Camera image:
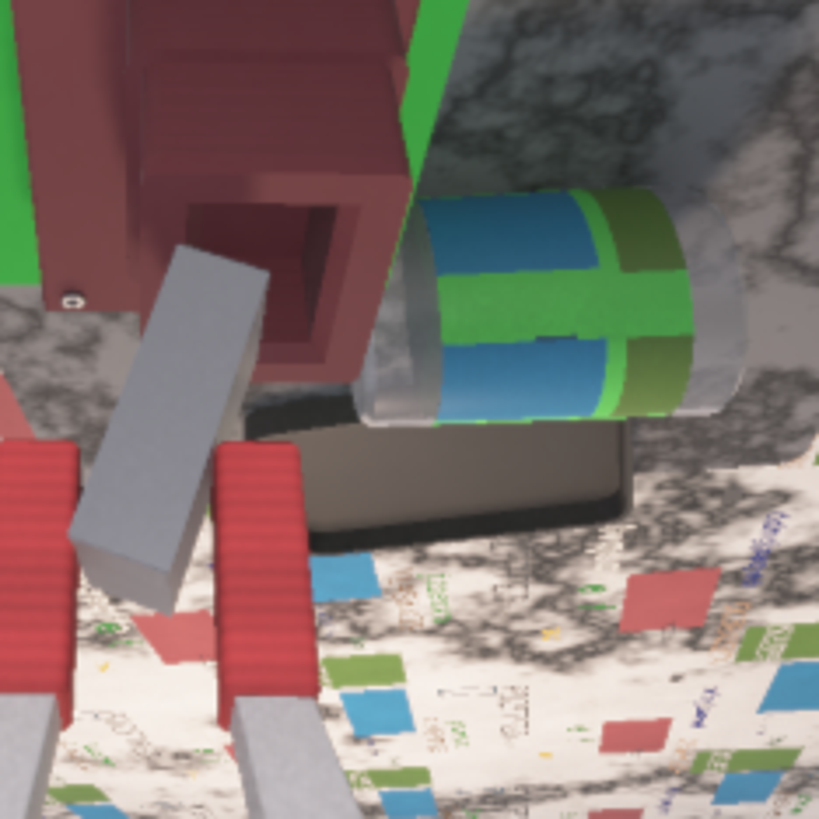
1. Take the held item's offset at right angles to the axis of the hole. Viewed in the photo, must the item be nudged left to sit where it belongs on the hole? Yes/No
No

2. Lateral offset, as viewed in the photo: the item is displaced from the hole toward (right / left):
Left

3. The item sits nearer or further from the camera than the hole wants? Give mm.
Nearer, 7 mm.

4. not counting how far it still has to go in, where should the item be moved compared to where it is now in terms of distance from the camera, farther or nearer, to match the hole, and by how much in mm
farther, 7 mm

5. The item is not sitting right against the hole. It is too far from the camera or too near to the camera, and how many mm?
Too near to the camera, by 7 mm.

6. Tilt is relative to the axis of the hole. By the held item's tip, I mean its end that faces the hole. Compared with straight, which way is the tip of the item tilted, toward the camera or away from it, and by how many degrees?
Toward the camera, 9°

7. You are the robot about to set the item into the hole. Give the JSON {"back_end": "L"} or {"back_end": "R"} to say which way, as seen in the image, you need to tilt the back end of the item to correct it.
{"back_end": "R"}
